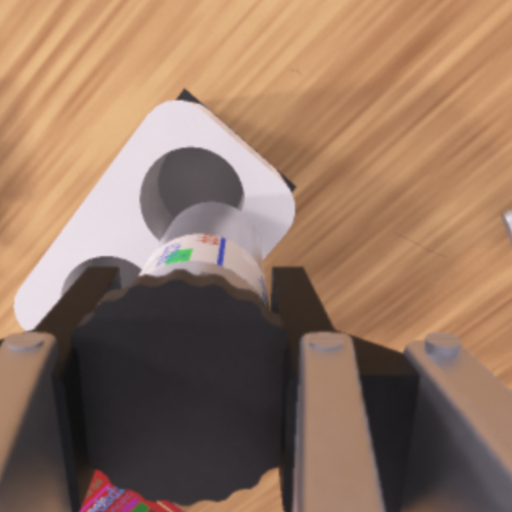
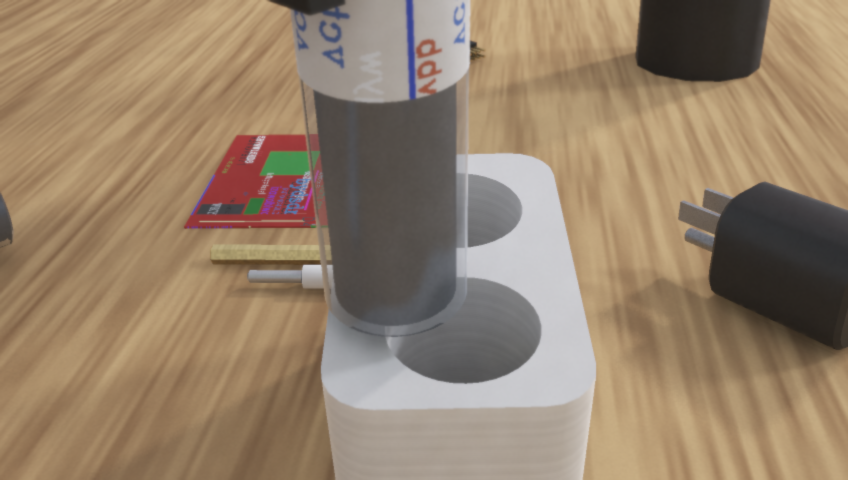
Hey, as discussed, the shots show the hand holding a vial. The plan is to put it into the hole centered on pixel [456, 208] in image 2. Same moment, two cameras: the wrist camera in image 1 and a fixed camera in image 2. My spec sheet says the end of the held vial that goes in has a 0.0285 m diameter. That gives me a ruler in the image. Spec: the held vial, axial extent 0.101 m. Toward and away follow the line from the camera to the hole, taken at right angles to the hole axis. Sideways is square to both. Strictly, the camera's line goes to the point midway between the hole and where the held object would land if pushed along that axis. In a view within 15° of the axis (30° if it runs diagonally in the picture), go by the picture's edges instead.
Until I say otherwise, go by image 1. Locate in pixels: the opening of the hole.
(110, 304)

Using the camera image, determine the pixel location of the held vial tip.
(212, 250)

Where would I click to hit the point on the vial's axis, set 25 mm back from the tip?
(208, 271)

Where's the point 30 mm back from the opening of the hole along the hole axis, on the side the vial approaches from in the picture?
(88, 338)

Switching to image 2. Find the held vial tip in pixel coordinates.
(396, 291)

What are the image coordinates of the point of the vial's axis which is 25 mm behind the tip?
(390, 187)

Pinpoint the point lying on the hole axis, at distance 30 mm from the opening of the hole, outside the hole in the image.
(455, 92)

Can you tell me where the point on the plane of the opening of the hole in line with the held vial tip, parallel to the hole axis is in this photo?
(397, 305)

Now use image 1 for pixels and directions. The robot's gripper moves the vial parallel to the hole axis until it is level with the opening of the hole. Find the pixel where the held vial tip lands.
(213, 247)

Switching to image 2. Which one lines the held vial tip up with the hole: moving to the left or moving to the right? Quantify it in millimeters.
13.6 mm right

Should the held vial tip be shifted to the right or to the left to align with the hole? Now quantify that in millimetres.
13.6 mm right

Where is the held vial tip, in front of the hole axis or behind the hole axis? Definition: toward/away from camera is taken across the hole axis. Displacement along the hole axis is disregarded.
In front

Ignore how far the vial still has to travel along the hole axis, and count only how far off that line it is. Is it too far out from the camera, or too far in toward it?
Too far in toward the camera, 34.0 mm.
